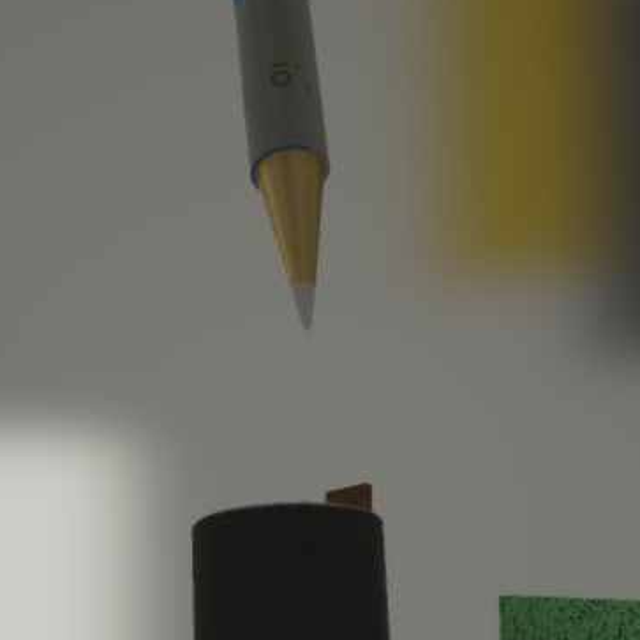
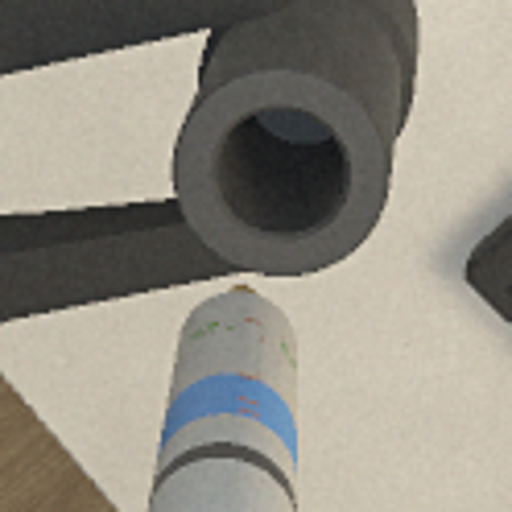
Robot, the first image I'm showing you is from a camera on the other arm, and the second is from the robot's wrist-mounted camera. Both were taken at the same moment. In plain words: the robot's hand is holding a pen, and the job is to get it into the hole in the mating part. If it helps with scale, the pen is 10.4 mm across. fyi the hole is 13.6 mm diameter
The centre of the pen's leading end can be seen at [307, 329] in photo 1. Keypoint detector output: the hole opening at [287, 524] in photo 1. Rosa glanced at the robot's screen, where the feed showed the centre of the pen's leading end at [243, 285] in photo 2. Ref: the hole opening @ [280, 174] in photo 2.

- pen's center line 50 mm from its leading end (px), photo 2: [228, 443]
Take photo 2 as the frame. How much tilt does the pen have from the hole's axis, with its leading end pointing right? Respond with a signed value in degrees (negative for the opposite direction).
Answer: -3
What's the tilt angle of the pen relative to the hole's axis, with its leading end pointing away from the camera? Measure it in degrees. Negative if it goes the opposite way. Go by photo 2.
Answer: 6
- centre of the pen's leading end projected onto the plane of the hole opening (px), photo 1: [316, 517]
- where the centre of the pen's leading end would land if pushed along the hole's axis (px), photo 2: [263, 213]
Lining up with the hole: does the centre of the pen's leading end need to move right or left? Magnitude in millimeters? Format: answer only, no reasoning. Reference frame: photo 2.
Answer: right, 0.5 mm
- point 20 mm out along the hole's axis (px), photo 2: [264, 231]
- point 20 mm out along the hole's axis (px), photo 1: [281, 368]
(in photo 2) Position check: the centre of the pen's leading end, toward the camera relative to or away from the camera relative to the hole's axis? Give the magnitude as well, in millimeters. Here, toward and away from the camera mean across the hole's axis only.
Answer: away, 4.7 mm
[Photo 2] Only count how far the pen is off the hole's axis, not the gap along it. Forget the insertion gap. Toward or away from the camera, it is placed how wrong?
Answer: Too far away from the camera
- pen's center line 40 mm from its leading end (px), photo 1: [278, 65]
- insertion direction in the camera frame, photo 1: [0.04, 0.98, -0.20]
